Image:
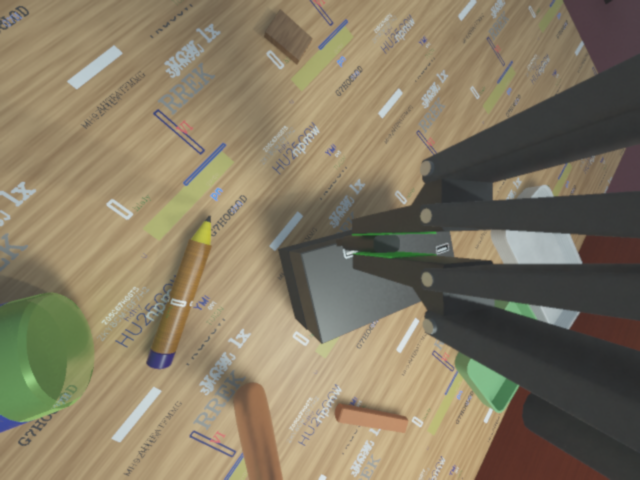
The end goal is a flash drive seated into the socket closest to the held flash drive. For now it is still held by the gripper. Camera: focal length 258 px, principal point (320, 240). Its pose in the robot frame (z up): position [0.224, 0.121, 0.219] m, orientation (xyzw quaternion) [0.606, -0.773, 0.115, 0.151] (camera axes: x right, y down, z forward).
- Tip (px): (344, 242)
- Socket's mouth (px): (353, 251)
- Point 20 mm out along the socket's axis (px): (369, 252)
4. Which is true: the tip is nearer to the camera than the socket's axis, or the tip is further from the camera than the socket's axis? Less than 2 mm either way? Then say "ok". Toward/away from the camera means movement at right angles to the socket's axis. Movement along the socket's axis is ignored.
Nearer
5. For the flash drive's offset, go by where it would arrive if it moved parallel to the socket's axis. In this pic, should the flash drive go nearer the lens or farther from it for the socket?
Farther
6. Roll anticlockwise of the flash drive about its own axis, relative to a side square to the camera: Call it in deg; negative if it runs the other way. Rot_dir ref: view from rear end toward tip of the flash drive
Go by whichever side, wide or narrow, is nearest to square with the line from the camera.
+3.3
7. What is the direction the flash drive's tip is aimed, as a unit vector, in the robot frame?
[0.00, 0.00, -1.00]
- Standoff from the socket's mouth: 7.8 mm
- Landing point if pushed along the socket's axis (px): (339, 242)
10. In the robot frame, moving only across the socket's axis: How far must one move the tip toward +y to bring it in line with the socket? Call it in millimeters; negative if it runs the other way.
-8.9
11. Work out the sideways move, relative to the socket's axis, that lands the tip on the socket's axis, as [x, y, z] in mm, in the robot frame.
[-8.3, -8.9, 0.0]
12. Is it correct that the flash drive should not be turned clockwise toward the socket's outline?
Yes
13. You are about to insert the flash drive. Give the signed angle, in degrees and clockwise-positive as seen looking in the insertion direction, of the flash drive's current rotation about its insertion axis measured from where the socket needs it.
+12.3°
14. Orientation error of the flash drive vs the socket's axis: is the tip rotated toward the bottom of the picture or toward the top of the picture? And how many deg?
0.0°
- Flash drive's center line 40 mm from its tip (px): (381, 243)
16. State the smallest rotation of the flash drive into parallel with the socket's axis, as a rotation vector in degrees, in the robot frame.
[0, 0, 0]
